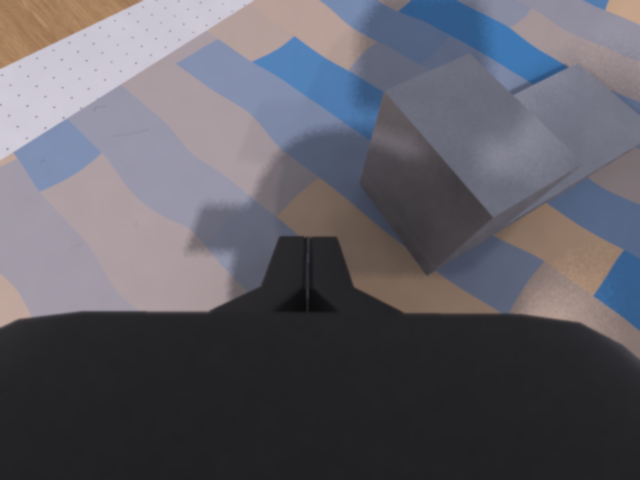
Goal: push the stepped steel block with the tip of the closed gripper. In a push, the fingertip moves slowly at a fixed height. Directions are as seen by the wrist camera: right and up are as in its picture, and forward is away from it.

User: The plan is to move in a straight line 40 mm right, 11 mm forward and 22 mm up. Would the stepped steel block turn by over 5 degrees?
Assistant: No

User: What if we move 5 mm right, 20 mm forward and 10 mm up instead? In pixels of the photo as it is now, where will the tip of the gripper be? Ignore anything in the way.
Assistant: (322, 231)
